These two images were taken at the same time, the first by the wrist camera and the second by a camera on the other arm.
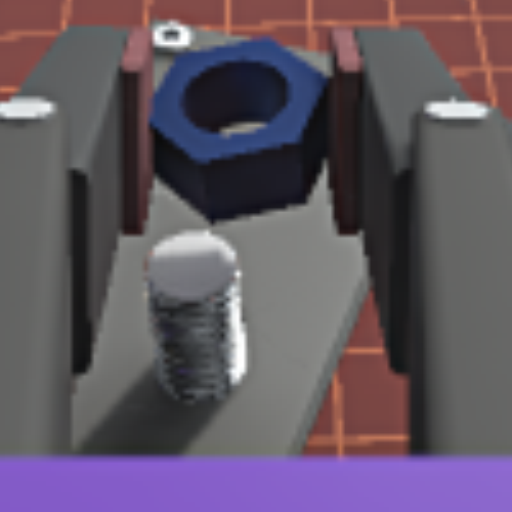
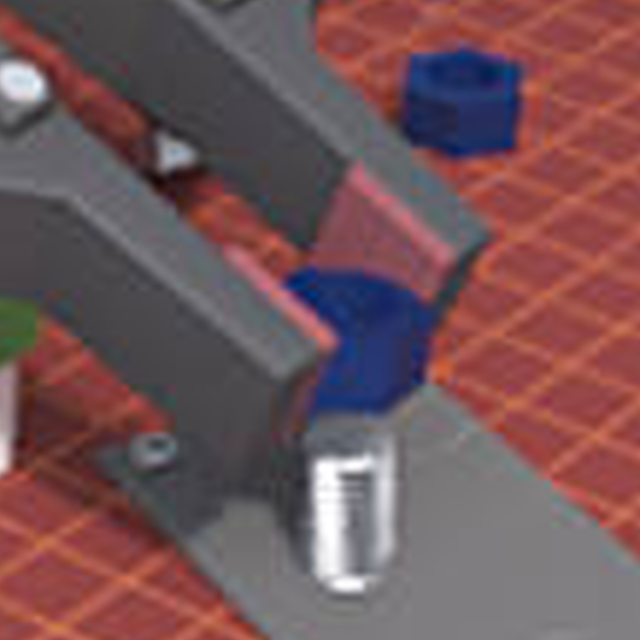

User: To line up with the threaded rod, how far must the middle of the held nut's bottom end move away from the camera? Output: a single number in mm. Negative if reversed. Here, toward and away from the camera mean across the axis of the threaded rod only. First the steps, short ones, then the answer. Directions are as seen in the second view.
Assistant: The second view: leading end at (338, 379), threaded rod at (348, 439)
The first view: leading end at (246, 160), threaded rod at (191, 265)
Let g be the gap along the axis, d the offset away from the second view's camera, and s the offset to the right in the second view
s ≈ -1.2 mm
In the second view it looks 6.1 mm out along the axis: 0.85 g + 0.53 d = 6.1
In the first view it looks 6.4 mm across the axis (right is positive): -0.85 d - 0.53 s = 6.4
Solving: g = 11.4 mm, d = -6.8 mm
Final answer: 6.8

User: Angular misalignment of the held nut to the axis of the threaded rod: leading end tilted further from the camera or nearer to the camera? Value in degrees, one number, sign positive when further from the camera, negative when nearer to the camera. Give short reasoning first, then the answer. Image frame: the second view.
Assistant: Leading end at (338, 379)
10 mm back along its center line: (346, 289)
If it were straight, that would be at (341, 292)
The difference has a component of 3.6 px further from the camera
At about 4.94 px/mm, that's 3.6 / 4.94 = 0.7 mm
Its rear end leans asin(0.7 / 10) = 4° that way, so its leading end points nearer to the camera
Final answer: -4

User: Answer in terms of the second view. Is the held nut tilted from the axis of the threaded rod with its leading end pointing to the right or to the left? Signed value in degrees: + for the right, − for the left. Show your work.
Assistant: Leading end at (338, 379)
10 mm back along its center line: (346, 289)
If it were straight, that would be at (341, 292)
The difference has a component of 4.9 px to the right
At about 9.82 px/mm, that's 4.9 / 9.82 = 0.5 mm
Its rear end leans asin(0.5 / 10) = 3° that way, so its leading end points to the left
Final answer: -3
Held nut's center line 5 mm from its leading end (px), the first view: (239, 123)
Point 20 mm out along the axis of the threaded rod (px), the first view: (177, 118)
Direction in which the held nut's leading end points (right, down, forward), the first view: [0.13, 0.80, 0.58]
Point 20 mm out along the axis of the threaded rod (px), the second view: (353, 272)
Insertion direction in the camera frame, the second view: [-0.04, 0.76, 0.65]
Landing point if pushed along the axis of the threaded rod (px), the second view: (336, 473)
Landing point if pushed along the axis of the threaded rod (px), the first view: (251, 240)
